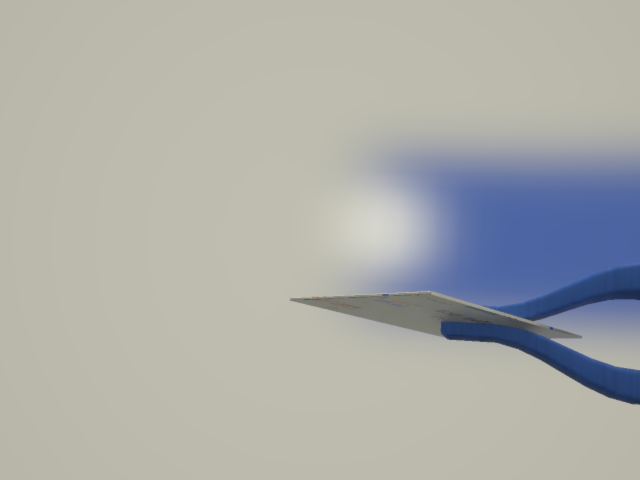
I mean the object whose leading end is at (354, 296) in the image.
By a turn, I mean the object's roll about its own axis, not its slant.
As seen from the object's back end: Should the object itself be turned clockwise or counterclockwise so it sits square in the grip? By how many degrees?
0 degrees
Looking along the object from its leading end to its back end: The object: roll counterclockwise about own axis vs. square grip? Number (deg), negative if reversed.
0
